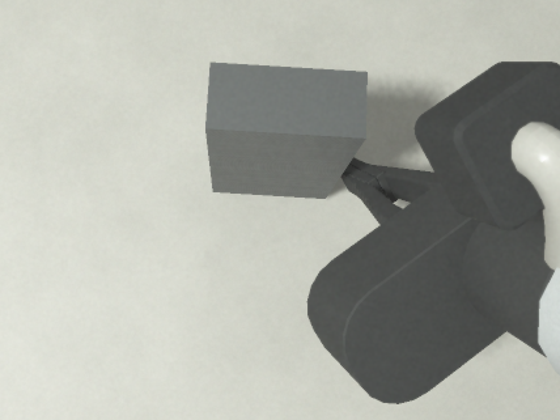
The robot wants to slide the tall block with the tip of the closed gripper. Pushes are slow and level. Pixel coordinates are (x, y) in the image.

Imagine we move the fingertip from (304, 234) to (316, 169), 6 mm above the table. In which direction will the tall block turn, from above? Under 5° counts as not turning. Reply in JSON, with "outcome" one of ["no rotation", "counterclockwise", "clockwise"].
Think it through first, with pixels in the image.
In the image, it goes mostly up.
The center of mass is at (277, 141). Projected to the push's height, it's at (270, 169).
The push's line passes right of the center of mass.
Pushing up, right of the center of mass, turns it counterclockwise.
Answer: {"outcome": "counterclockwise"}
